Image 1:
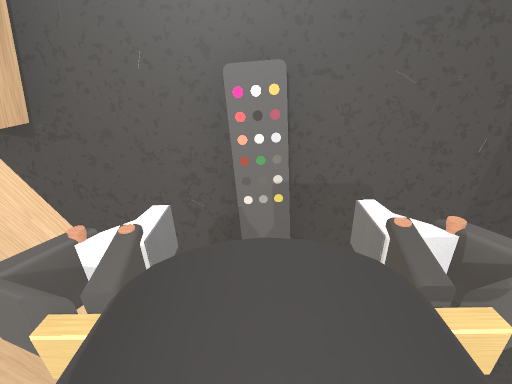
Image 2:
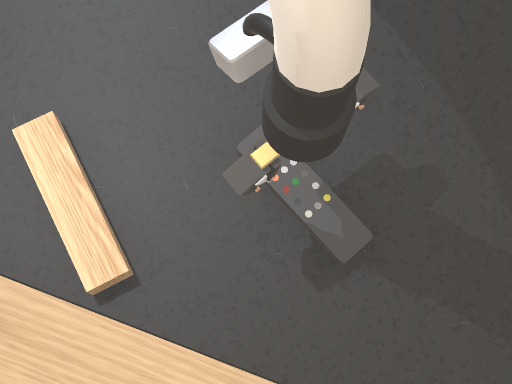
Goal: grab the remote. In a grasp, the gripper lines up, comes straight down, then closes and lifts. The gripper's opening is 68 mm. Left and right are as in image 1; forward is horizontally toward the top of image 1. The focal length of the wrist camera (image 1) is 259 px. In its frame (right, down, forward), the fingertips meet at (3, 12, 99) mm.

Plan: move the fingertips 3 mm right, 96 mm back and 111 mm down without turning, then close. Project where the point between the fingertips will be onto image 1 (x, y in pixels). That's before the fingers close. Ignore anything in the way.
(263, 249)

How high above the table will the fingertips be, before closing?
4 mm

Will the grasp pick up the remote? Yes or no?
Yes
